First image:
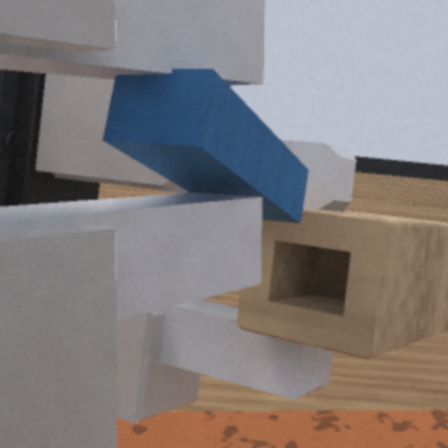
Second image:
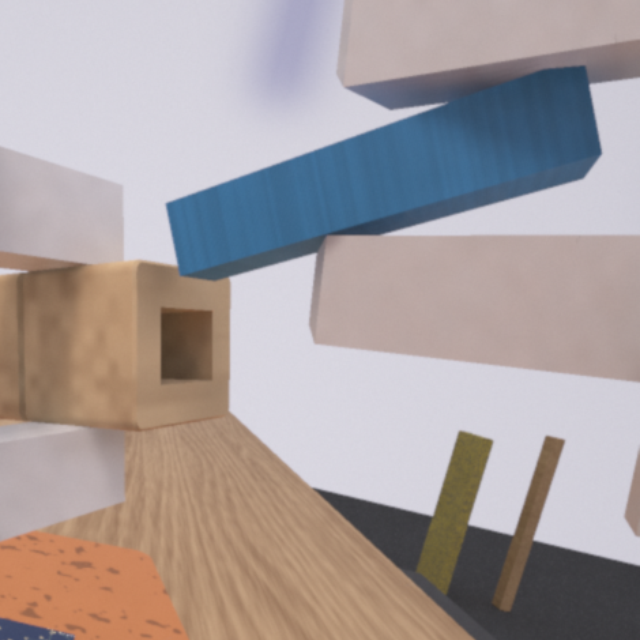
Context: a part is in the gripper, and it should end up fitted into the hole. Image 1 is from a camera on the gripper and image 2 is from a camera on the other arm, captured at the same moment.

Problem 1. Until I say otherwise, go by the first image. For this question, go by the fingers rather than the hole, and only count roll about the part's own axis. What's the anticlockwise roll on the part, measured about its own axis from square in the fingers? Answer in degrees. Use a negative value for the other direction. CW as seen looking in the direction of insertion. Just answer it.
-3
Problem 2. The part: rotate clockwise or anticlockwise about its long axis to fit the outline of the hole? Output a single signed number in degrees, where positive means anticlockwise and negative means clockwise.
-3
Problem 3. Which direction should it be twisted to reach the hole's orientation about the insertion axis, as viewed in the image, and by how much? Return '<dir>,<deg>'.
clockwise,3
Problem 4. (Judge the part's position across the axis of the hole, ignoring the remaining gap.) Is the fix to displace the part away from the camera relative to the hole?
No
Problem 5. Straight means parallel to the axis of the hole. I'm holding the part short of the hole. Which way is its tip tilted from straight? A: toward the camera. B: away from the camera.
B
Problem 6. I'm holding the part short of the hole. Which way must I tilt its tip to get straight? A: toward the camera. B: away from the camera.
A
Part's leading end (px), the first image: (268, 193)
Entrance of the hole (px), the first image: (308, 277)
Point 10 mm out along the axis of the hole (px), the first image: (278, 279)
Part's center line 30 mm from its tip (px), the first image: (191, 133)
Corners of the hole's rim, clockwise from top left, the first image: (275, 240), (351, 251), (343, 316), (268, 301)
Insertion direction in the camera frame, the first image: [0.54, 0.04, 0.84]
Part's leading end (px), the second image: (191, 244)
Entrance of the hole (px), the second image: (188, 346)
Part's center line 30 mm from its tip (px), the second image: (468, 158)
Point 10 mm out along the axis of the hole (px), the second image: (256, 345)
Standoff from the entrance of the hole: 4 mm
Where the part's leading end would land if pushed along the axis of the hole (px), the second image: (161, 248)
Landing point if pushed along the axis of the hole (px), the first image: (281, 195)
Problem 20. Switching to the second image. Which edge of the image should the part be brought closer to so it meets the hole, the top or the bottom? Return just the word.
bottom
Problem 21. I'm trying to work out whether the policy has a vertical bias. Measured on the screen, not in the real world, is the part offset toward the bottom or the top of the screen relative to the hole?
Top
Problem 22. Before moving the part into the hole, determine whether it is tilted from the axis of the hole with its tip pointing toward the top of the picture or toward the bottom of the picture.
Down
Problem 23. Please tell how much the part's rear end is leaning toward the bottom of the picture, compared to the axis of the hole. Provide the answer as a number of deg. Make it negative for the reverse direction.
-11
